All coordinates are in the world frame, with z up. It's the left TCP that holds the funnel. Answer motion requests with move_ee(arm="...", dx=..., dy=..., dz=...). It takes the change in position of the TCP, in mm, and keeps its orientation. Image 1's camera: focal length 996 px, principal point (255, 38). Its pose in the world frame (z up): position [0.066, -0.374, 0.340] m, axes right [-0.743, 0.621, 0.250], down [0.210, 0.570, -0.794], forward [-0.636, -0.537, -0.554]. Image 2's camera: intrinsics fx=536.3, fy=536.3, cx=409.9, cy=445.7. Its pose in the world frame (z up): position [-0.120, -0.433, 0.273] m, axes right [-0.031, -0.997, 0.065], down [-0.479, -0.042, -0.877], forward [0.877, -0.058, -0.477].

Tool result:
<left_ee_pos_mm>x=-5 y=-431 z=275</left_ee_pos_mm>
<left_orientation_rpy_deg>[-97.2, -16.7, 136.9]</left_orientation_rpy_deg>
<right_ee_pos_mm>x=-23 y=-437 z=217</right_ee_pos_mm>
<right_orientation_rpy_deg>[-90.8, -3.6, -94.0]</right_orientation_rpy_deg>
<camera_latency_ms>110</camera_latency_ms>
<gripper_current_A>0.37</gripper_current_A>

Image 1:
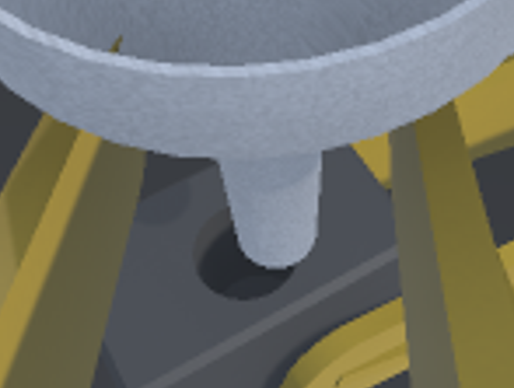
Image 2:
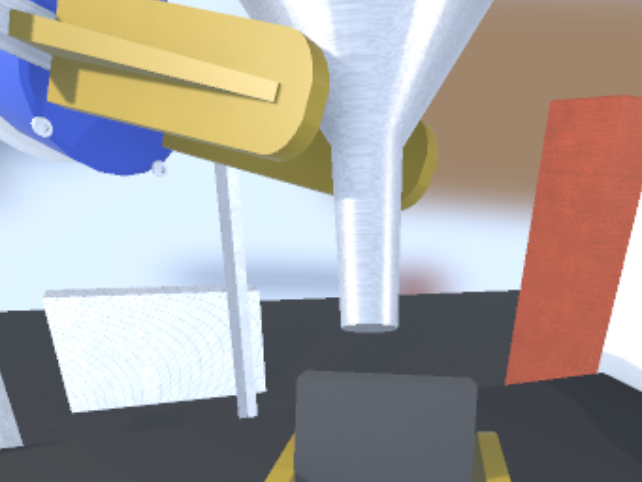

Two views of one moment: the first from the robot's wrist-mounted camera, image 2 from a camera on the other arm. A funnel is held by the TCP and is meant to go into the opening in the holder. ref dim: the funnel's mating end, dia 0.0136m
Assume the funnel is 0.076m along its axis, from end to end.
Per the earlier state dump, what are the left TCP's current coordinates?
x=-5 y=-431 z=275
